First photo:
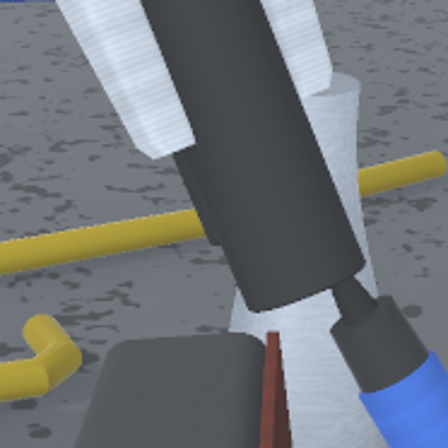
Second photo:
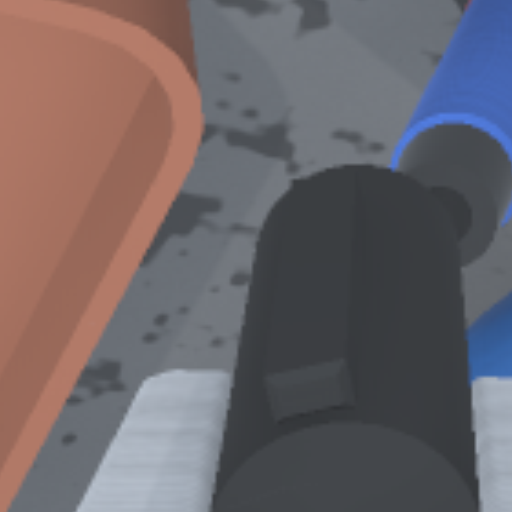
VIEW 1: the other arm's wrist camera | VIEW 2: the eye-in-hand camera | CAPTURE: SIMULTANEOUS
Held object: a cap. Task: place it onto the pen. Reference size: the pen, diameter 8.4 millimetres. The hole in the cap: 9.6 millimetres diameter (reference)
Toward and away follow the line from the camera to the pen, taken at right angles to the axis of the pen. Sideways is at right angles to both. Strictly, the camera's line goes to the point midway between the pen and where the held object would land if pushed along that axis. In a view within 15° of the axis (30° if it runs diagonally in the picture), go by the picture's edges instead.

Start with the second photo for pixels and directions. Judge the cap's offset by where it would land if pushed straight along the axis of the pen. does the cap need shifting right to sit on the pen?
yes

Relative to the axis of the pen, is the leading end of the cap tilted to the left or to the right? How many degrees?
9° left

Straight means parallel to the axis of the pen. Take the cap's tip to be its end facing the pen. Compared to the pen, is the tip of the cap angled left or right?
Left.

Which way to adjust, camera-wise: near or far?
Near.

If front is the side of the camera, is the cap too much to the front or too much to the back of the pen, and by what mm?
Too much to the back, 2.4 mm.

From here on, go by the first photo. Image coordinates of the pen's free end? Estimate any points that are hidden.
[338, 275]

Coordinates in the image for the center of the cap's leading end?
[308, 288]

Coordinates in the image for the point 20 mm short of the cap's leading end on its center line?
[230, 102]

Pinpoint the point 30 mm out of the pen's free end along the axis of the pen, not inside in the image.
[184, 17]

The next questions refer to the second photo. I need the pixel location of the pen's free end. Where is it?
[430, 243]

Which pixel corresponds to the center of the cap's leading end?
[358, 258]

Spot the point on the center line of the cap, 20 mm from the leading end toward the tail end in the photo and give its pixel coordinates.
[351, 405]

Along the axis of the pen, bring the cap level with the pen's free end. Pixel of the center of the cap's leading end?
[361, 251]

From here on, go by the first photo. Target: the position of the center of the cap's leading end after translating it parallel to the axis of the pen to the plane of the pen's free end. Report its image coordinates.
[313, 297]

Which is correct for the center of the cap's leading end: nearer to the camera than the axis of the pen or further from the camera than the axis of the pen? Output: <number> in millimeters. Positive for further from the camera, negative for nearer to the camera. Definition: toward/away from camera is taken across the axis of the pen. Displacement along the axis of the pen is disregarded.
-3.1

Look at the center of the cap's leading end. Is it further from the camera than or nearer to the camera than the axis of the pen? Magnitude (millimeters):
3.1 mm nearer

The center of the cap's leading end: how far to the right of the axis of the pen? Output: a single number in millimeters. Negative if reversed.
-3.3
